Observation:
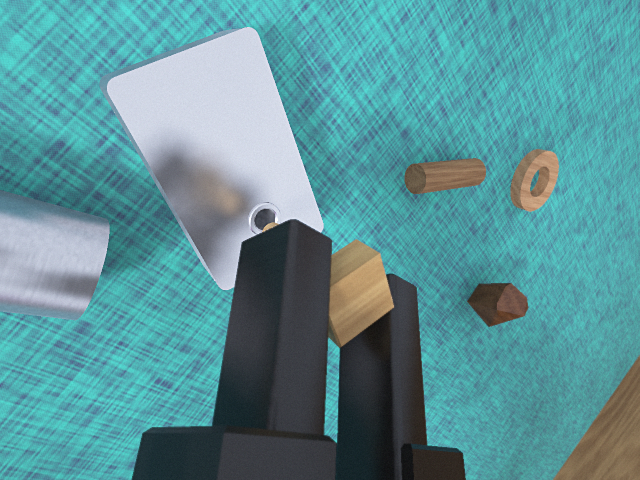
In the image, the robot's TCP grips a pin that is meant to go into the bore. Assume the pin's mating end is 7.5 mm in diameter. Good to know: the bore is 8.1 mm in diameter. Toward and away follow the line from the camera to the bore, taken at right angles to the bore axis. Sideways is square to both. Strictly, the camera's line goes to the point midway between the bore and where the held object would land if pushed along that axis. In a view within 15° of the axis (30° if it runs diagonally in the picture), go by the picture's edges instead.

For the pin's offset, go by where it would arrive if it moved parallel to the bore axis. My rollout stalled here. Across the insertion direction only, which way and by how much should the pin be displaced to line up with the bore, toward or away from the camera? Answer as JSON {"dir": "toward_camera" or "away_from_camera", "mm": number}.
{"dir": "away_from_camera", "mm": 2.1}
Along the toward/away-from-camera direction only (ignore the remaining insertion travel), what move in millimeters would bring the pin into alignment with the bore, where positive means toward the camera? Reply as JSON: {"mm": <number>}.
{"mm": -2.1}
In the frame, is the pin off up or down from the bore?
down
